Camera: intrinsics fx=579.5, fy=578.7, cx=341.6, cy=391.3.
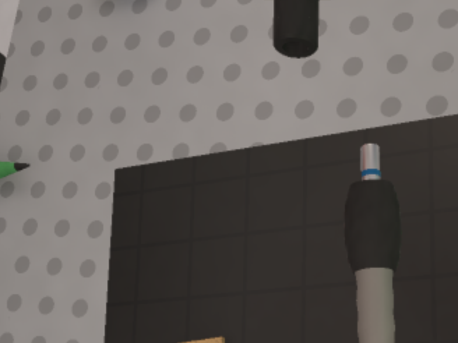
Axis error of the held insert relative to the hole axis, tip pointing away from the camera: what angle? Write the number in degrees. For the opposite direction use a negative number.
6
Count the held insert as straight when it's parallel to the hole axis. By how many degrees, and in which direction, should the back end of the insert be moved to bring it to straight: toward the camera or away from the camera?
6°, away from the camera
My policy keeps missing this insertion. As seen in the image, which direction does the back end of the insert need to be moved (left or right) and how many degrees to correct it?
Left, 4 degrees
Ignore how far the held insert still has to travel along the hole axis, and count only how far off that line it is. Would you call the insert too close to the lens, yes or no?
No
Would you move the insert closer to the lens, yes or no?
Yes
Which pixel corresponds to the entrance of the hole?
(295, 48)
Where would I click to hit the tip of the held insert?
(369, 147)
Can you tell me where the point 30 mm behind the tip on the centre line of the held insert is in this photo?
(375, 295)
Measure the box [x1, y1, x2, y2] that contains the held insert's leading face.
[360, 143, 379, 151]
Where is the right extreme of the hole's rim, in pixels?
(308, 48)
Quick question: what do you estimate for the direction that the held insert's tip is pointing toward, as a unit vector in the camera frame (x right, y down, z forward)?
[-0.03, -1.00, 0.02]
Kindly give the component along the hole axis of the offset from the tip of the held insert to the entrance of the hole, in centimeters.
0.8 cm
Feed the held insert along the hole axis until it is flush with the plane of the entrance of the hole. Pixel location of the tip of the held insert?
(371, 105)
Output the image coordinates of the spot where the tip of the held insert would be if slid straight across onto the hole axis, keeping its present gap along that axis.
(294, 100)
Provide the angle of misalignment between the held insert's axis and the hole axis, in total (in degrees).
7°
